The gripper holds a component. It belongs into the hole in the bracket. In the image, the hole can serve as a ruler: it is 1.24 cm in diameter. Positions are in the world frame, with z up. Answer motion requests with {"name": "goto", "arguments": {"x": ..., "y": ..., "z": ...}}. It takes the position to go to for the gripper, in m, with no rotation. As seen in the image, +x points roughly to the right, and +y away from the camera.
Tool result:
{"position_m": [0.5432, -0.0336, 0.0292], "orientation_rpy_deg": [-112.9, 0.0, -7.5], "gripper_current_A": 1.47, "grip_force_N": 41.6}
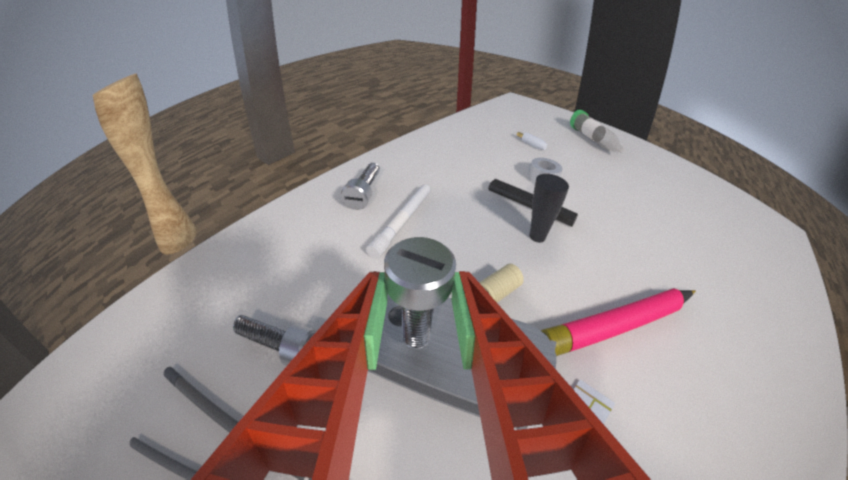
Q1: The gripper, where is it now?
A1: [0.5432, -0.0336, 0.0292]
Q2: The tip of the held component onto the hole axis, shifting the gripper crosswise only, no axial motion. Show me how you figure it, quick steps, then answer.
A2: Now at [0.5432, -0.0336, 0.0292]
Move by [-0.0050, 0.0182, 0.0000]
x: 0.5432 - 0.0050 = 0.5382
y: -0.0336 + 0.0182 = -0.0154
z: 0.0292 + 0.0000 = 0.0292
Answer: {"name": "goto", "arguments": {"x": 0.5382, "y": -0.0154, "z": 0.0292}}
